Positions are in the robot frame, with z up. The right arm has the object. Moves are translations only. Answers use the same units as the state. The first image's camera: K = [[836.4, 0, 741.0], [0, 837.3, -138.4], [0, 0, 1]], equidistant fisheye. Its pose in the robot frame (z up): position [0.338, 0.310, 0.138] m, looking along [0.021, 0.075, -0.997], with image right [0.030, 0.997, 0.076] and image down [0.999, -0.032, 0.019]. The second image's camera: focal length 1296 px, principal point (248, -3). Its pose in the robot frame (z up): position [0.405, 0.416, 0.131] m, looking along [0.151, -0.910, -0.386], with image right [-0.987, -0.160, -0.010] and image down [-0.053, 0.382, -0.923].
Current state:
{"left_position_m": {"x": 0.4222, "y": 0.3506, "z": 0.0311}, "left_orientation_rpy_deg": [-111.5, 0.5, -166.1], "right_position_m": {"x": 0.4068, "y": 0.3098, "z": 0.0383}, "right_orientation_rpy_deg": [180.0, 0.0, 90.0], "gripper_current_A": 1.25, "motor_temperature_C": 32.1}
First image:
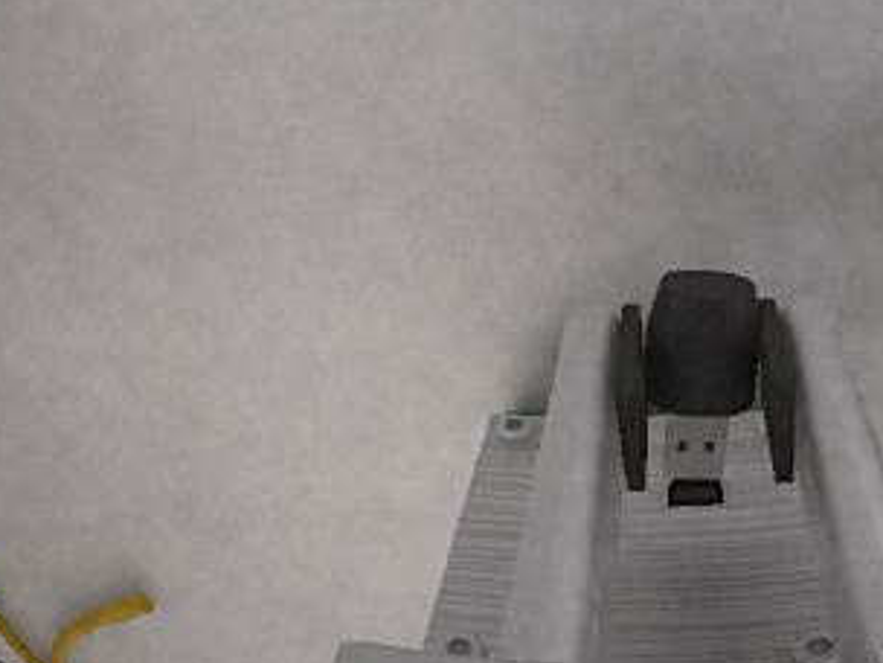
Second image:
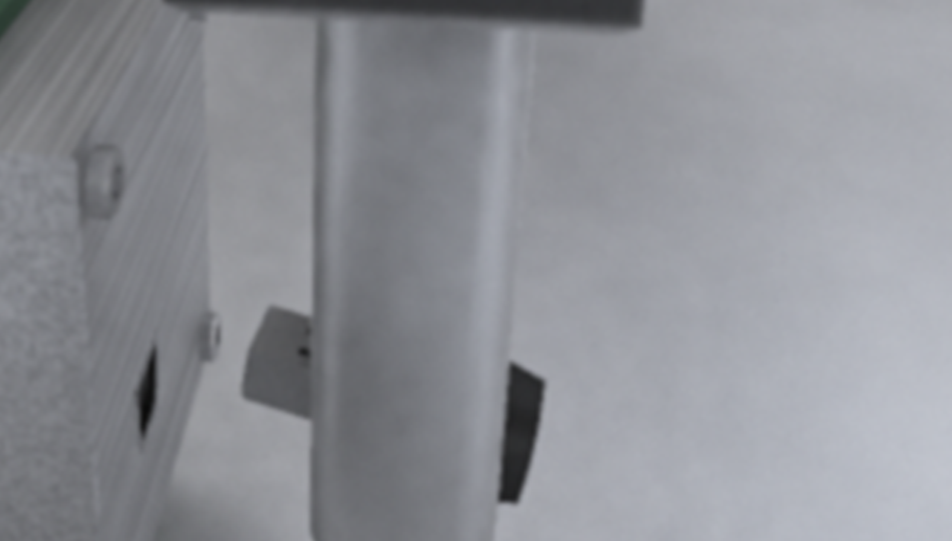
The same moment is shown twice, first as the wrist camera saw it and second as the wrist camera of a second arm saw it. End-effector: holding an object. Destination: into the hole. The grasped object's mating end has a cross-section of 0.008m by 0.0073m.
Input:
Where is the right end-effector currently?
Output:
{"x": 0.4068, "y": 0.3098, "z": 0.0383}
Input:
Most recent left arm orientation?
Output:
[-111.5, 0.5, -166.1]
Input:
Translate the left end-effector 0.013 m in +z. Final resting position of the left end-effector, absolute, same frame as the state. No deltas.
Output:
{"x": 0.4222, "y": 0.3506, "z": 0.0441}
